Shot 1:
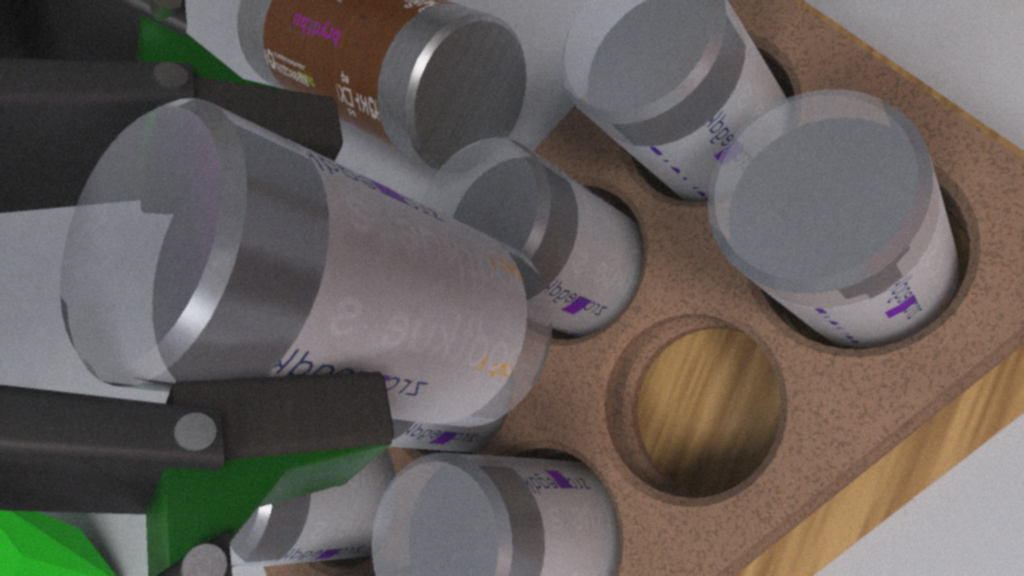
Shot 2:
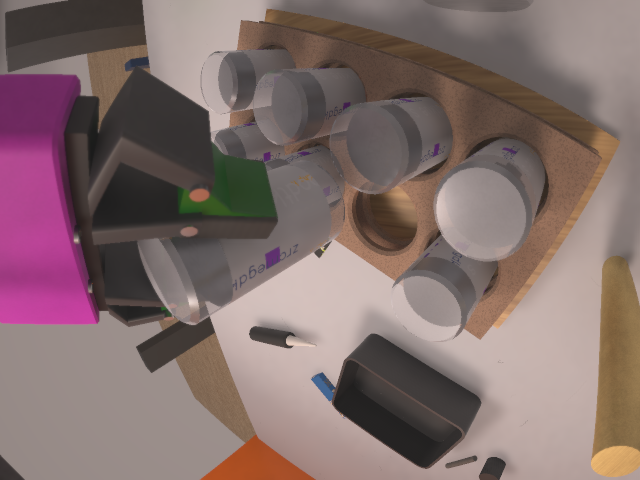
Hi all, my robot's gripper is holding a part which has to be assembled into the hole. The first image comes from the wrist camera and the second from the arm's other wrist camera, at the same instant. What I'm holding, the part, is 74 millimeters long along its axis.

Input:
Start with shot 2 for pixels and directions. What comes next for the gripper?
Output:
Move the part 23.8 mm down in the image and 11.0 mm away from the camera. Then push it straight in.
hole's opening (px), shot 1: (684, 402)
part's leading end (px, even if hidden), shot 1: (476, 333)
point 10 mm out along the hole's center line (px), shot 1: (668, 398)
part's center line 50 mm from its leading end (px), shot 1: (284, 277)
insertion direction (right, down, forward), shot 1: [0.54, 0.22, 0.81]
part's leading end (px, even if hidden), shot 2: (312, 201)
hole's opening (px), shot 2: (381, 217)
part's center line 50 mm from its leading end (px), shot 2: (220, 246)
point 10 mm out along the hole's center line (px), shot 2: (372, 223)
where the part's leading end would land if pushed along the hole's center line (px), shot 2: (374, 173)
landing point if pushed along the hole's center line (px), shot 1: (593, 367)
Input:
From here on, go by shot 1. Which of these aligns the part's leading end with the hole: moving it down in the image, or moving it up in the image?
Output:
down
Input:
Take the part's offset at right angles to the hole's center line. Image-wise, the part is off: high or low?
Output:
High
